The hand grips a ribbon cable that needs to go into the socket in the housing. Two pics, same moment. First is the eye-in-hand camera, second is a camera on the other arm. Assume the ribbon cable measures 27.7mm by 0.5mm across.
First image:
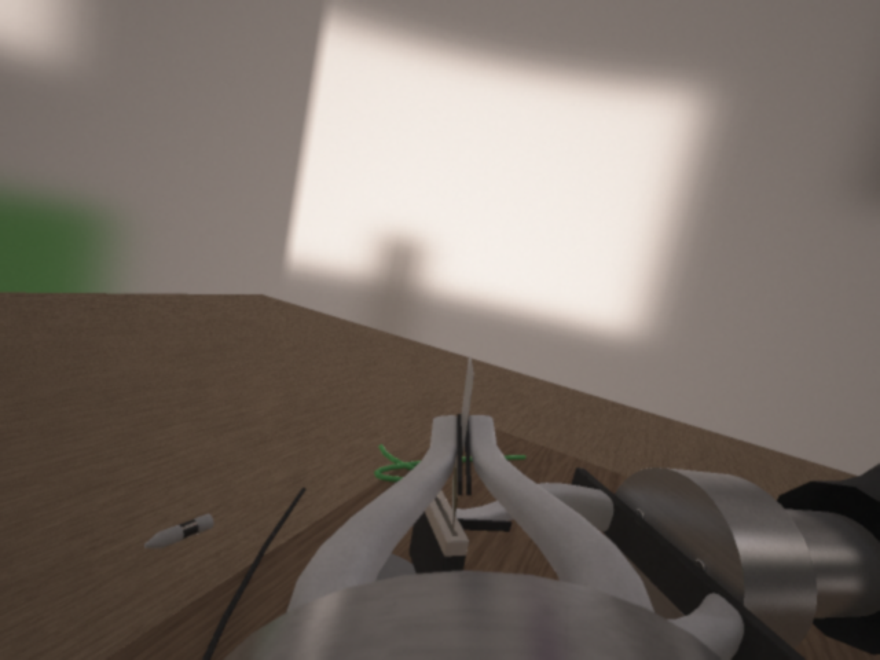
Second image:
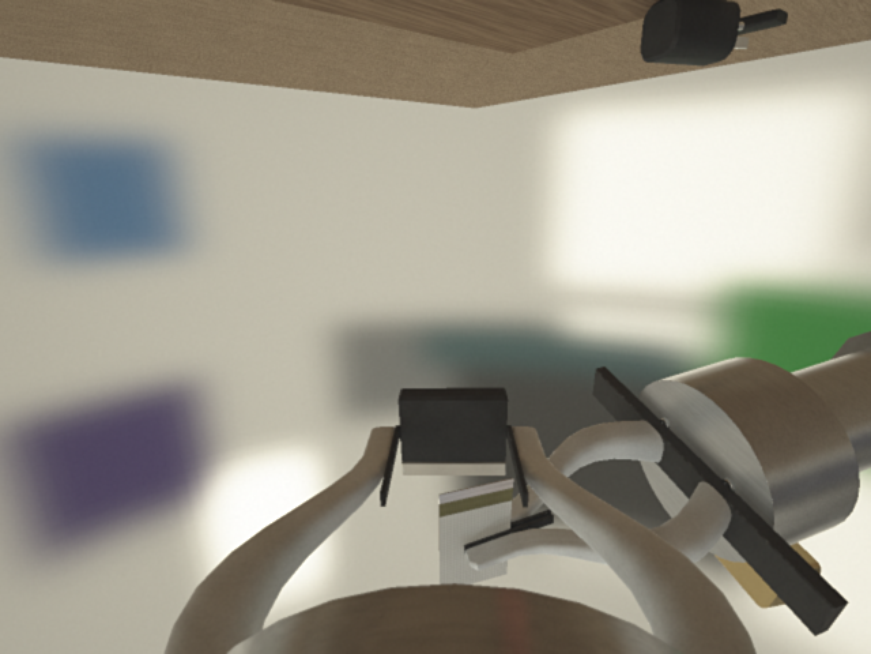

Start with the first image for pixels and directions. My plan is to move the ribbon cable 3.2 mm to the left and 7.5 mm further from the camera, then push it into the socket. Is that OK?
No. Swing the ribbon cable's back end 2° to the right, pivoting on its tip. Twist it 18° anticlockwise, as seen from its back end. Then make that move, and push it straight in.
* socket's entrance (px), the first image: (442, 509)
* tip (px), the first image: (453, 503)
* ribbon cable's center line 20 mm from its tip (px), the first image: (460, 446)
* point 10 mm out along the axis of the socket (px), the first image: (447, 482)
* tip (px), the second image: (477, 486)
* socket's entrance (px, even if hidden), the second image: (453, 469)
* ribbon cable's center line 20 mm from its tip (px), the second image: (475, 529)
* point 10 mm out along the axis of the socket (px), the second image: (453, 492)
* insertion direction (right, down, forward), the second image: [-0.02, -0.94, -0.35]
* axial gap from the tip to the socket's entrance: 7.2 mm
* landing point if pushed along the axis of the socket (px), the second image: (477, 469)
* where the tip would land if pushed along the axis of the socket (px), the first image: (449, 523)
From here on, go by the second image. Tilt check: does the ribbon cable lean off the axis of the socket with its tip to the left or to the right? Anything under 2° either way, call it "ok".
ok
